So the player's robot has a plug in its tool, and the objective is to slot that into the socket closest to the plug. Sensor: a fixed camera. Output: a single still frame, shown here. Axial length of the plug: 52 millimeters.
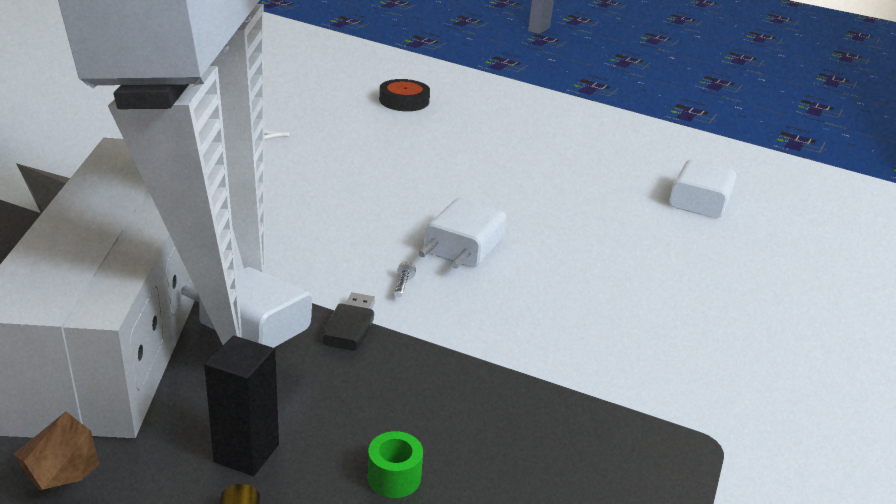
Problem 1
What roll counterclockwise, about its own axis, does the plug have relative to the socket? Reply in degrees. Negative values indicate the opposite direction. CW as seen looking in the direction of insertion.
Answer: -8

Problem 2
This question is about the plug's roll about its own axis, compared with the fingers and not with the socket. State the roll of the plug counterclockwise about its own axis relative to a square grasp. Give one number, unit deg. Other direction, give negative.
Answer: -9

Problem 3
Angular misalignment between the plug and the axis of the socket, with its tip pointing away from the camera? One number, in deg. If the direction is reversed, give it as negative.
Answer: 29

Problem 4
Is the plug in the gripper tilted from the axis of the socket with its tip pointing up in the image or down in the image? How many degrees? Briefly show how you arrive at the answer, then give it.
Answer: Tip at (200, 282)
50 mm back along its center line: (285, 321)
If it were straight, that would be at (312, 289)
The difference has a component of 32.2 px down in the image
At about 2.3 px/mm, that's 32.2 / 2.3 = 14.0 mm
Its back end leans asin(14.0 / 50) = 16° that way, so its tip points up in the image
So: up, 16°

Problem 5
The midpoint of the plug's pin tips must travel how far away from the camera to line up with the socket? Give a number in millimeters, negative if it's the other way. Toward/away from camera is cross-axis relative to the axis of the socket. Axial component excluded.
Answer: -3.4

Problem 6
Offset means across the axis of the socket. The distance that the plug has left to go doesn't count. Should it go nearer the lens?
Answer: Yes
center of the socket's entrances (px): (180, 269)
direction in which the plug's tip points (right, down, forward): [-0.84, -0.31, 0.44]
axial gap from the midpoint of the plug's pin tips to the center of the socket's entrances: 8.3 mm
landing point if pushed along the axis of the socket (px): (181, 281)
